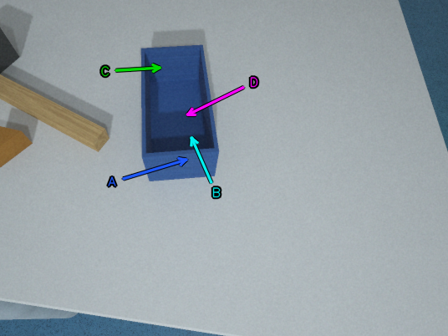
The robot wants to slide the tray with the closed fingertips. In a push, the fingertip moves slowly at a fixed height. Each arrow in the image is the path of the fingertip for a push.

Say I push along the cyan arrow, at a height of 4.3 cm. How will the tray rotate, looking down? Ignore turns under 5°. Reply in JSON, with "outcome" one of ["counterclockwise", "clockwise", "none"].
{"outcome": "none"}
